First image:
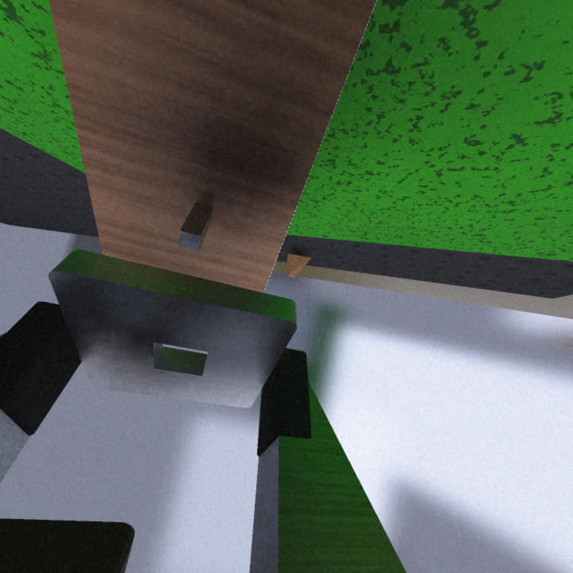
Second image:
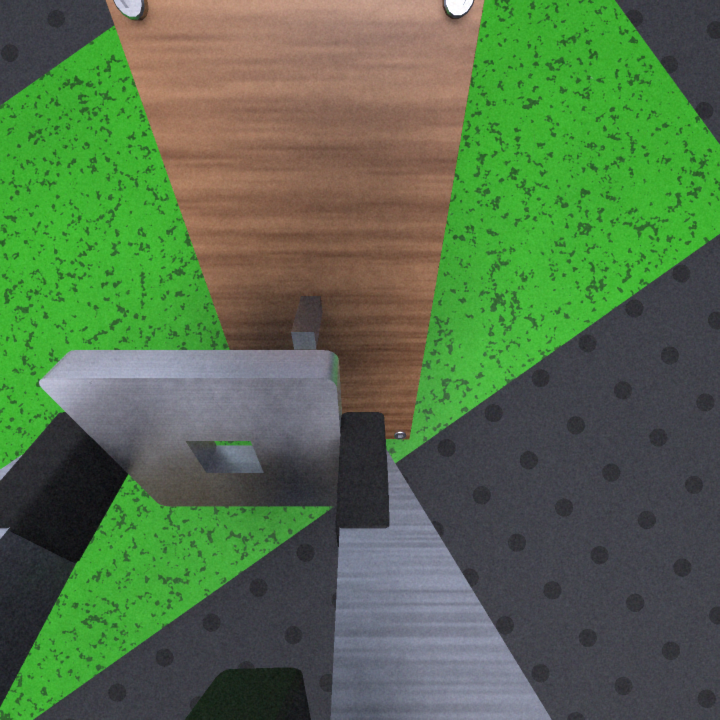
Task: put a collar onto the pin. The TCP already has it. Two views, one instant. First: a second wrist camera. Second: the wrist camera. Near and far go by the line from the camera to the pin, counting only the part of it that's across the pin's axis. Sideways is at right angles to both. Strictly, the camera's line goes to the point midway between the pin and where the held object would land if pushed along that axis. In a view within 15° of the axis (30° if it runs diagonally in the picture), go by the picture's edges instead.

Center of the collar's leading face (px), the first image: (187, 338)
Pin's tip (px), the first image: (189, 241)
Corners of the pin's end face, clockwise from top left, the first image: (179, 230), (200, 236), (198, 251), (178, 246)
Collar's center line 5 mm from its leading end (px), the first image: (181, 354)
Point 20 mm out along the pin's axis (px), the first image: (170, 280)
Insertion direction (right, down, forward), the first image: [0.00, -0.70, 0.72]
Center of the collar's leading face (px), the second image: (236, 429)
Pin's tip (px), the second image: (303, 340)
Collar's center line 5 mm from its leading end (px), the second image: (229, 450)
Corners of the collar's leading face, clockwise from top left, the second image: (62, 349), (338, 349), (346, 480), (172, 480)
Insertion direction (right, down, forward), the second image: [0.00, -0.66, 0.75]
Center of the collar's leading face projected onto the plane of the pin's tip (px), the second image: (271, 331)
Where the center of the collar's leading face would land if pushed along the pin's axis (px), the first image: (215, 256)

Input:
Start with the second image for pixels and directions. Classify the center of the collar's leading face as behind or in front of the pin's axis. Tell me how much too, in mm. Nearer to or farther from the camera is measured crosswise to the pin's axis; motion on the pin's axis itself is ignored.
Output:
0 mm

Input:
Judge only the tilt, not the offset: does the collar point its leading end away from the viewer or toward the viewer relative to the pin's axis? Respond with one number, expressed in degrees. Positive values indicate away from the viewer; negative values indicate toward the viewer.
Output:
-1

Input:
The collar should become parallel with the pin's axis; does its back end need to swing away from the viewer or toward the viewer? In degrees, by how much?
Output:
1 deg toward

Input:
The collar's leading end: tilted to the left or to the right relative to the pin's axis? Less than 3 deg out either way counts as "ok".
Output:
ok

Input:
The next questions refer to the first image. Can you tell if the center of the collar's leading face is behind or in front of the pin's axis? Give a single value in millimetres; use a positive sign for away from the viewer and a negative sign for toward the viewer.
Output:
2

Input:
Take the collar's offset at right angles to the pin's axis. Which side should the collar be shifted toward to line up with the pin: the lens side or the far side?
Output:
the lens side
